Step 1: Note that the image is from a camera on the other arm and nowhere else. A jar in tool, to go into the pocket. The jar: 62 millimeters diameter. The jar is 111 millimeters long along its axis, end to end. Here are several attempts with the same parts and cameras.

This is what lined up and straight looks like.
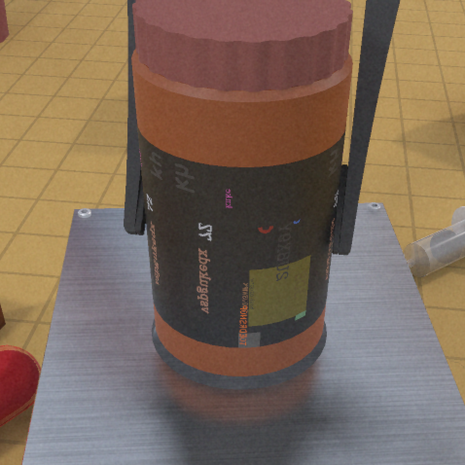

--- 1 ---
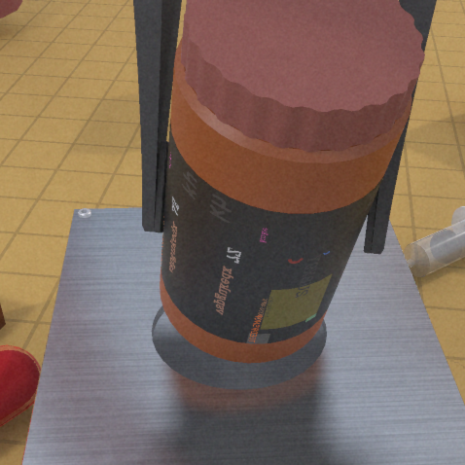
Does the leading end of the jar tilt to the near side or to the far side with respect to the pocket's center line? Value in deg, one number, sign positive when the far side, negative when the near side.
+17
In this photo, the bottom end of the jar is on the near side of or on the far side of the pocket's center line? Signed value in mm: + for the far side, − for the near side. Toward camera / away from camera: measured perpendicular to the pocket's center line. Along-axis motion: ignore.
+7.0
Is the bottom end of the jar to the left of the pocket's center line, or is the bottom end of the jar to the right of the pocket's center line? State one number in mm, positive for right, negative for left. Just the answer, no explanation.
+1.4
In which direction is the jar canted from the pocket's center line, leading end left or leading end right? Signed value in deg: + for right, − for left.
-7
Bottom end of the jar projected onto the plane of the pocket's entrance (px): (243, 316)

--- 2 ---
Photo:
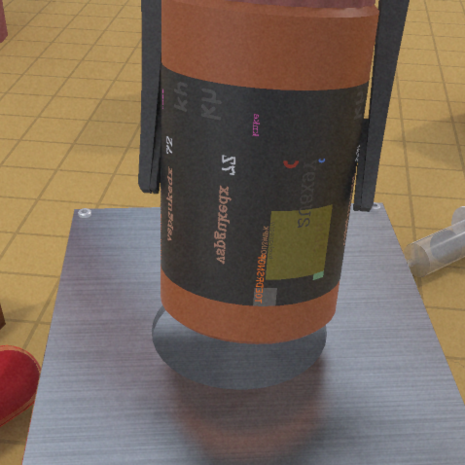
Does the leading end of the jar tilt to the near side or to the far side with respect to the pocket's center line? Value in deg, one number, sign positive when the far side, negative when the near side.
-11
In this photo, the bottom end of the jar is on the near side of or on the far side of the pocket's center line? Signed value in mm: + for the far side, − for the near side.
-3.9
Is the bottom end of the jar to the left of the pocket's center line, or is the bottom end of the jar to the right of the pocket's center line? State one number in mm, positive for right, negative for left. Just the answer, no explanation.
+3.1
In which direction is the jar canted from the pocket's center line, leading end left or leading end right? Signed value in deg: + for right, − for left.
-3
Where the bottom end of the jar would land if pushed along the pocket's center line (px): (247, 334)

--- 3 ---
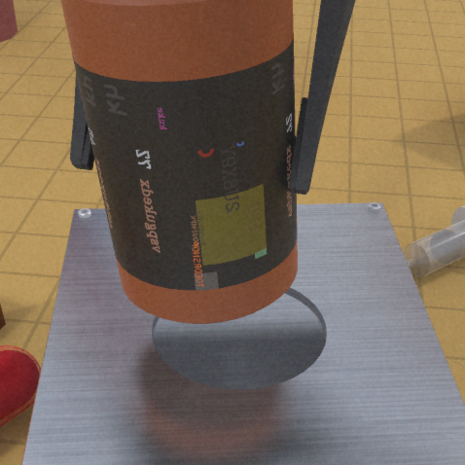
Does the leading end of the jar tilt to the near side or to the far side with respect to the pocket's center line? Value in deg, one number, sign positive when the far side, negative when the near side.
-1
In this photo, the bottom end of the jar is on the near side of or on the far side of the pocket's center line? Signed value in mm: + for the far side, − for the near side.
+2.0
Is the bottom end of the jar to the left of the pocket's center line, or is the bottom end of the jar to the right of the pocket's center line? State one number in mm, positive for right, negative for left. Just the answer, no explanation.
-10.6
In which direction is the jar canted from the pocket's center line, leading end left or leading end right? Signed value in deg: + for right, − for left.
+4
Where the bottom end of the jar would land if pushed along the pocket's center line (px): (211, 324)

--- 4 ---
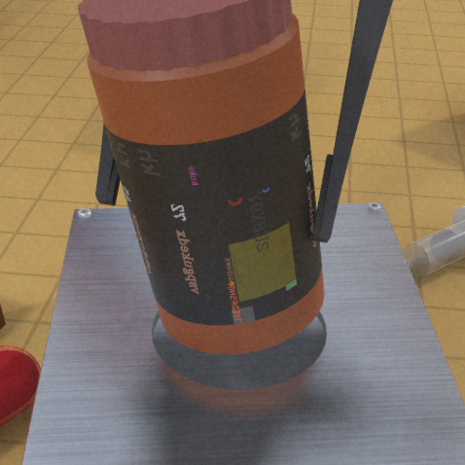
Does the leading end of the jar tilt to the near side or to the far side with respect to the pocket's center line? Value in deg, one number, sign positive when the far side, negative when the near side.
-1
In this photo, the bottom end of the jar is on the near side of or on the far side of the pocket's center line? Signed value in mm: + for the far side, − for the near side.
+7.7
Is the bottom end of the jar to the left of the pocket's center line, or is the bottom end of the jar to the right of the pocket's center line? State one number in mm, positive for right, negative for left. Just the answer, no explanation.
+1.0
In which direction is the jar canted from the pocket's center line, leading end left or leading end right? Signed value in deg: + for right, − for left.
+9
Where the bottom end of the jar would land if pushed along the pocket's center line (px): (242, 314)

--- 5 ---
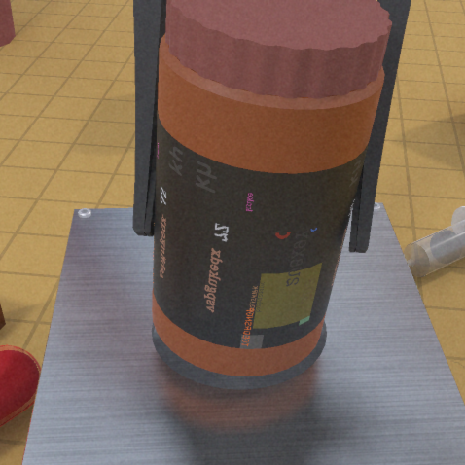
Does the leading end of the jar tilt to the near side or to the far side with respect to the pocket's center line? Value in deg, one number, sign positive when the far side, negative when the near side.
+2
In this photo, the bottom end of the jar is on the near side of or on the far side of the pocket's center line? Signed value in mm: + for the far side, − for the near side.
-1.3
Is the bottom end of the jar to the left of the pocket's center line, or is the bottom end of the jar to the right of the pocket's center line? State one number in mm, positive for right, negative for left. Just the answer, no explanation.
-0.9
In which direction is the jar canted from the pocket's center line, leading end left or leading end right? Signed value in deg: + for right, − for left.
-6
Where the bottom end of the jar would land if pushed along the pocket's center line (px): (237, 330)

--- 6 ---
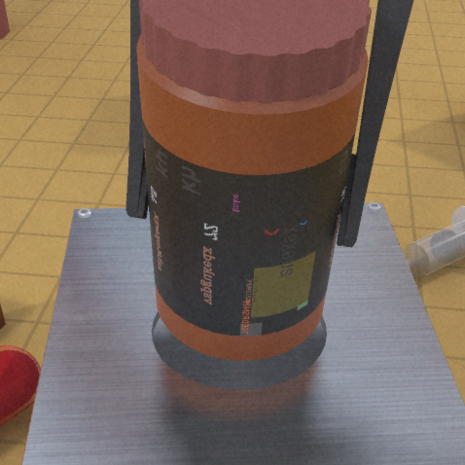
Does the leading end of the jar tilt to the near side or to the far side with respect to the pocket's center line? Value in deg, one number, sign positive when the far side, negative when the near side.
+9
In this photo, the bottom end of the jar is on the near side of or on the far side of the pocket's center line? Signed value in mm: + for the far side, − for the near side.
+6.2
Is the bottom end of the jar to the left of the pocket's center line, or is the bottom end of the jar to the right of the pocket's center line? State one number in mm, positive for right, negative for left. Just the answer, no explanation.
+0.1
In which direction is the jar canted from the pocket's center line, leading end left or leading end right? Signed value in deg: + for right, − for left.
-2
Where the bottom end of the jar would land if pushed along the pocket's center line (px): (239, 317)

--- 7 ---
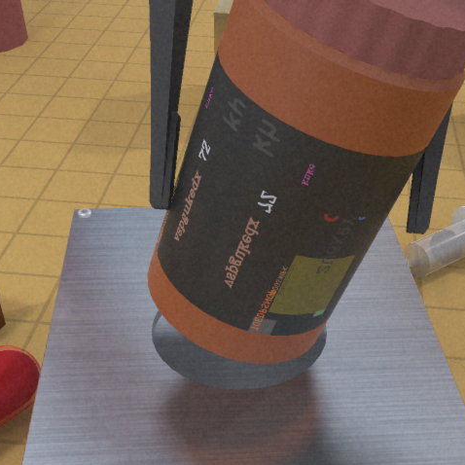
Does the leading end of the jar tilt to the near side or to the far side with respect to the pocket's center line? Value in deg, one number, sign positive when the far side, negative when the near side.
+3
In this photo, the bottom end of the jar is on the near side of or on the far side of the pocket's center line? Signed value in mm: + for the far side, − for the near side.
-10.8
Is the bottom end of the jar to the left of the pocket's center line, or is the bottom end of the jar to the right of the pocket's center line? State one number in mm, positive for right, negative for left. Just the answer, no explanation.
-1.7
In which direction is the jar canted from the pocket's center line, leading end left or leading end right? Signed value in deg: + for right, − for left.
-18
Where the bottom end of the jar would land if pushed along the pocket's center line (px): (234, 347)
